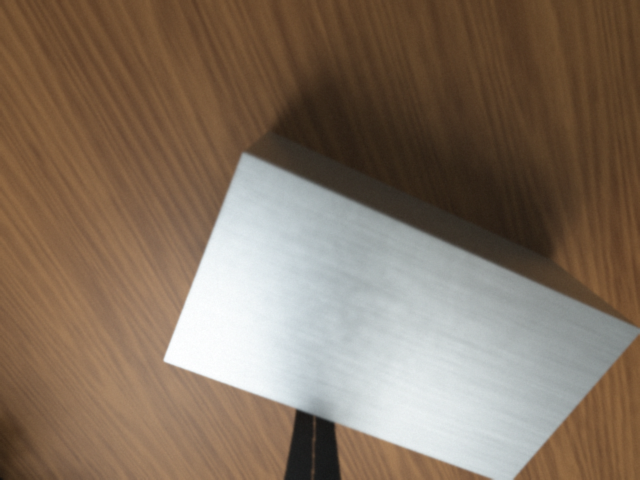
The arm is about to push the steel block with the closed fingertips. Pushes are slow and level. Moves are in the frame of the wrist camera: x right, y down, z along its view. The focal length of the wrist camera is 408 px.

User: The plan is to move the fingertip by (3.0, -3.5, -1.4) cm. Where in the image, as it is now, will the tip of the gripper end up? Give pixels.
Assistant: (411, 313)

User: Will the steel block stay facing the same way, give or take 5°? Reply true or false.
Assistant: false

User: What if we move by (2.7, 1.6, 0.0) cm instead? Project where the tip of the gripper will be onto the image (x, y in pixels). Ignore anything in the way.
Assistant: (394, 455)
